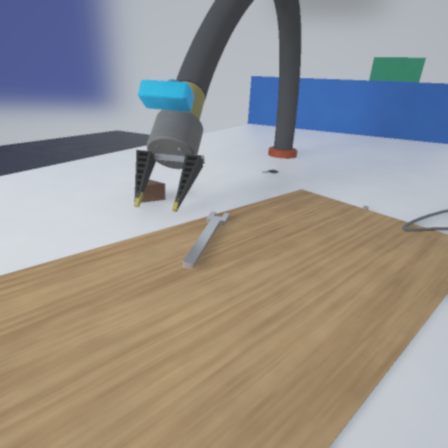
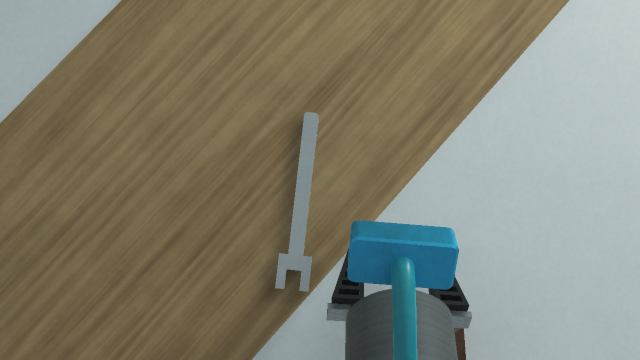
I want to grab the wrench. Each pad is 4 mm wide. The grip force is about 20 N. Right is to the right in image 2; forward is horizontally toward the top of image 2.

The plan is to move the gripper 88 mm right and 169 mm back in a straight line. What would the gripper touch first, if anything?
The triangular block
